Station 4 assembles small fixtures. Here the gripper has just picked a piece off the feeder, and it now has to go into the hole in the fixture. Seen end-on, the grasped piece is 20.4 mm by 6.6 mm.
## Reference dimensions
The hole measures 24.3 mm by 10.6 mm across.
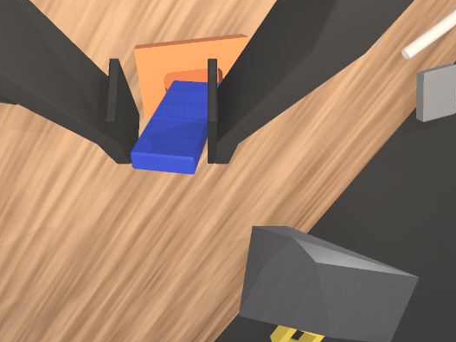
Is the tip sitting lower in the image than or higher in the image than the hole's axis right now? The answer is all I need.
lower
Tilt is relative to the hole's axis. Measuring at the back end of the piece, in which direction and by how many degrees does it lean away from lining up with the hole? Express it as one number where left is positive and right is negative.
+17°
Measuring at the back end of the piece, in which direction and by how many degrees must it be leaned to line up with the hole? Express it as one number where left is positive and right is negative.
-17°
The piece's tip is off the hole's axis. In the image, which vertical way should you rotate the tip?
Down
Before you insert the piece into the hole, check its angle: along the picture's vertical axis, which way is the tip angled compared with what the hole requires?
Up
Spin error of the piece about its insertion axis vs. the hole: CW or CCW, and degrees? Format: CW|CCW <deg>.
CW 4
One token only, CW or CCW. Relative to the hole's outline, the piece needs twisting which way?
CCW
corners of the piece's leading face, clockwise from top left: (174, 81), (220, 84), (220, 96), (175, 93)
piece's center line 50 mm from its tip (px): (164, 158)
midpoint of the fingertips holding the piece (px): (173, 138)
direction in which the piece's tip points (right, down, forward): [0.19, -0.63, 0.76]
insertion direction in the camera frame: [-0.11, -0.43, 0.90]
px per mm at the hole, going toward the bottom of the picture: 2.5
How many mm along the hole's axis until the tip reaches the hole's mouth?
Unclear from nearly end-on: about 0 to 17 mm. A look from the side would settle it.
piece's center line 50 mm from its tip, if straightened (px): (213, 123)
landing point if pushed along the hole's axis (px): (196, 87)
